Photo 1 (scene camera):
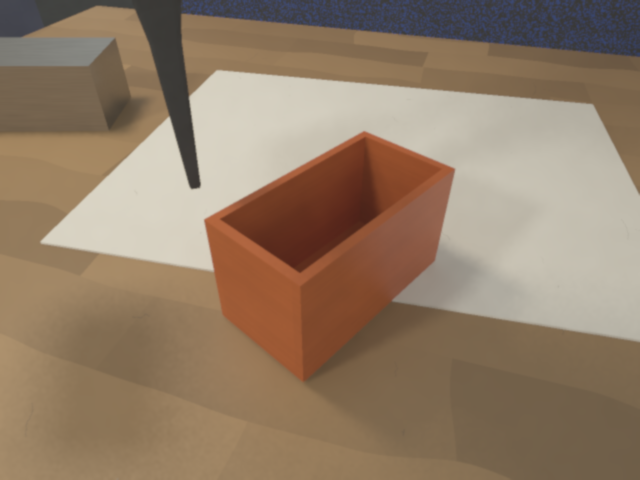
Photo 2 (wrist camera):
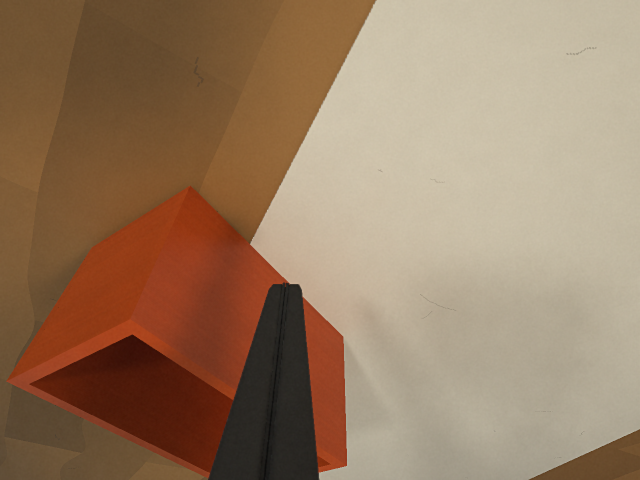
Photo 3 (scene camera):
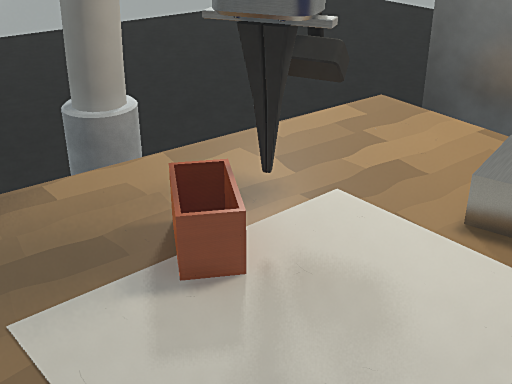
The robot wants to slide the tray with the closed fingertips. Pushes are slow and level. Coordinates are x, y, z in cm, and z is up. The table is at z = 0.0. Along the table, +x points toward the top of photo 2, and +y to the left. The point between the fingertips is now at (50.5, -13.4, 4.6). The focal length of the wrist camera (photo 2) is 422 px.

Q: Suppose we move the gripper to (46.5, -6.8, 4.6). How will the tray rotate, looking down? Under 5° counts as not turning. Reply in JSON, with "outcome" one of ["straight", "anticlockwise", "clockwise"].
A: {"outcome": "anticlockwise"}

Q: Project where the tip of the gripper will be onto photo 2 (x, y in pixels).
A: (68, 379)

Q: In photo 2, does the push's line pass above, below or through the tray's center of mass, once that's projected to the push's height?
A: Above it

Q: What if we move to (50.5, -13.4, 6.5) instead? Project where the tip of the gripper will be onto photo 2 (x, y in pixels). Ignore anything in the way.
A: (279, 360)
